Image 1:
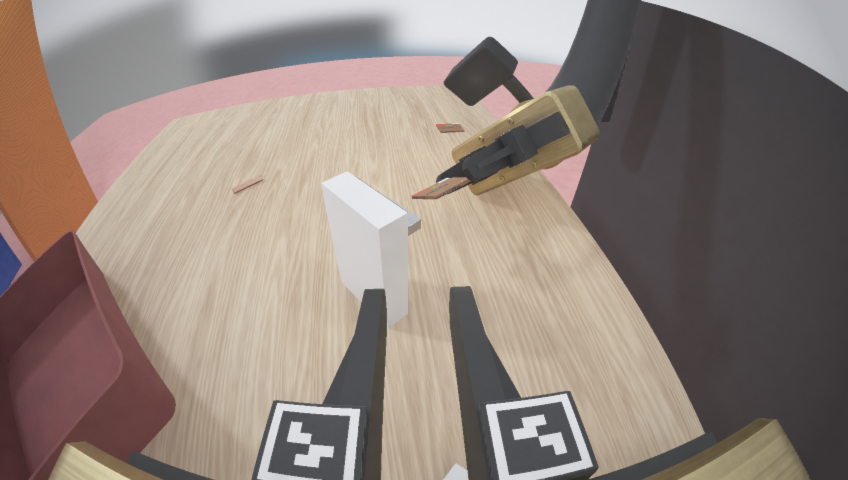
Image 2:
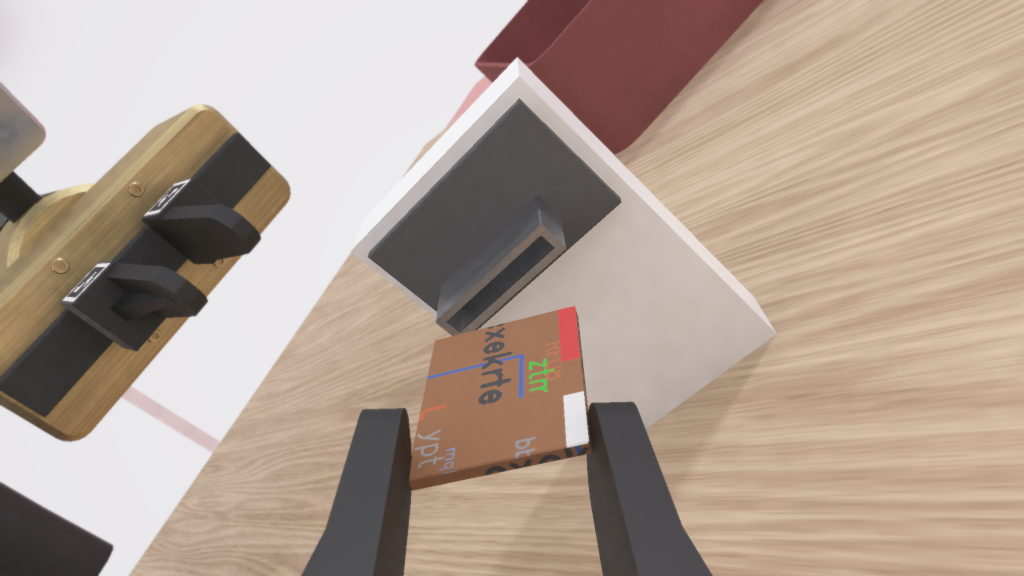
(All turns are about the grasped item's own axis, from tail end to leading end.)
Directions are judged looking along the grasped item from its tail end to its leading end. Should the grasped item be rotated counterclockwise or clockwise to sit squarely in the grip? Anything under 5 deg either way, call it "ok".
clockwise

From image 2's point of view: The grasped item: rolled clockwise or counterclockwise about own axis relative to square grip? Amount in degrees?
counterclockwise, 17 deg

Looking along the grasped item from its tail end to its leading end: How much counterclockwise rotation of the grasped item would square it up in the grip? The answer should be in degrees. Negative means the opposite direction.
-17

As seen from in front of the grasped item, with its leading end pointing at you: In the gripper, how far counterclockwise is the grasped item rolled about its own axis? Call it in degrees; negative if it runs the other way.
-17
